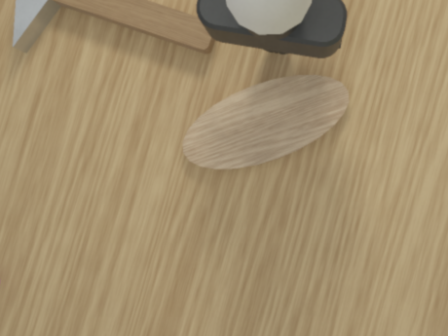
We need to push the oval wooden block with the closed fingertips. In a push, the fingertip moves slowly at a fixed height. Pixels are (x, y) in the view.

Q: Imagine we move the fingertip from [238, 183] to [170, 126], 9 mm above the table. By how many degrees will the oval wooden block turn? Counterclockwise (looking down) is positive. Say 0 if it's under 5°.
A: -22
